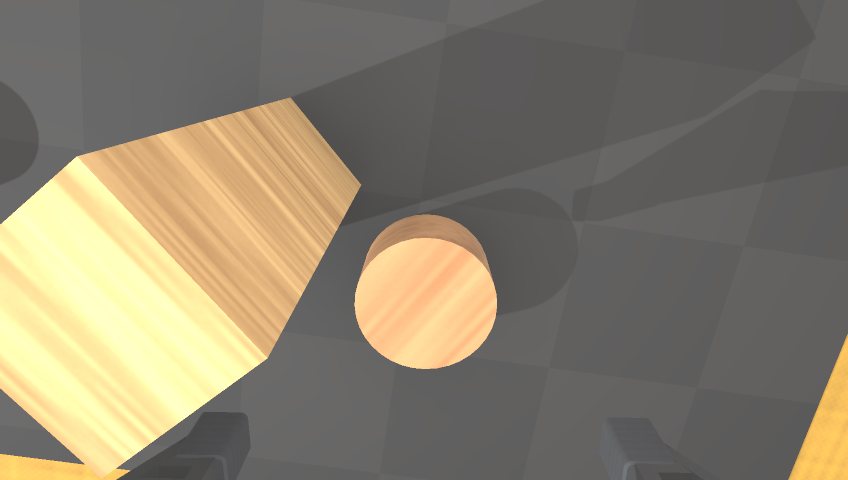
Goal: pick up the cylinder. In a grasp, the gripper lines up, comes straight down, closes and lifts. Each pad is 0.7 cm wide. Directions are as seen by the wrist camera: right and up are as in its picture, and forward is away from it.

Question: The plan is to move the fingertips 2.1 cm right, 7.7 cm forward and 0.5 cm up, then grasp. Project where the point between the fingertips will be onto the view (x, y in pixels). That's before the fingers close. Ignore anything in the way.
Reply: (484, 343)

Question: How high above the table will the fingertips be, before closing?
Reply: 0.7 cm

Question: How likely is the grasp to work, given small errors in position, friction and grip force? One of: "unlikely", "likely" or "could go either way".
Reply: unlikely
